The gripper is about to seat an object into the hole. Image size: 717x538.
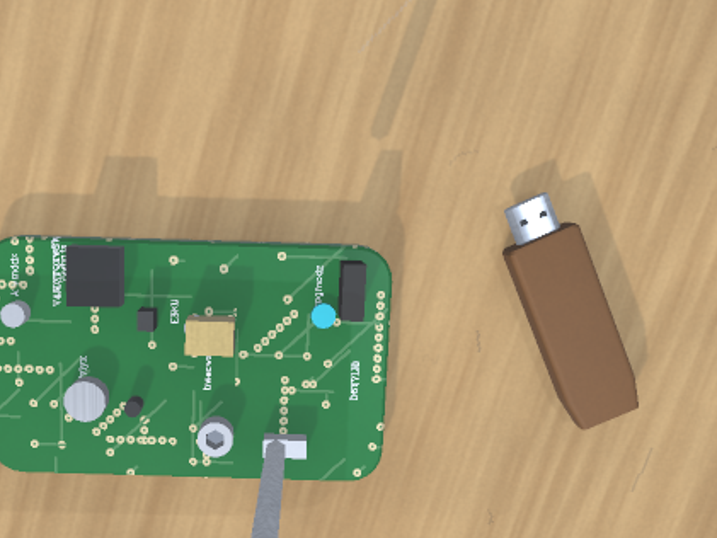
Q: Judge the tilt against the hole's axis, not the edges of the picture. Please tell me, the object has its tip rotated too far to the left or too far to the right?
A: Too far to the right.
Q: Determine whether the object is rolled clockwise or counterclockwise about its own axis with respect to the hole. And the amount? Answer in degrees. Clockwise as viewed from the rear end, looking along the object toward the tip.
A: 0°
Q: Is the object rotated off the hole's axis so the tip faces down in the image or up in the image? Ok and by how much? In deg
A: Down, 2°
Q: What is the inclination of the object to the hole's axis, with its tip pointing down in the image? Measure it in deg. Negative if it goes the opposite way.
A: 2
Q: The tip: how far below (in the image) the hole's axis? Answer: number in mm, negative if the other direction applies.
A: -5.9
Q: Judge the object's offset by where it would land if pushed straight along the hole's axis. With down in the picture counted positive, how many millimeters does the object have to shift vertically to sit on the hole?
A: 5.9 mm
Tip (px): (275, 449)
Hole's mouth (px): (215, 439)
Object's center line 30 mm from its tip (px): (268, 507)
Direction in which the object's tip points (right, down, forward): [0.05, -0.19, 0.98]
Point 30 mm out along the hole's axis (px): (204, 492)
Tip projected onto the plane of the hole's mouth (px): (275, 408)
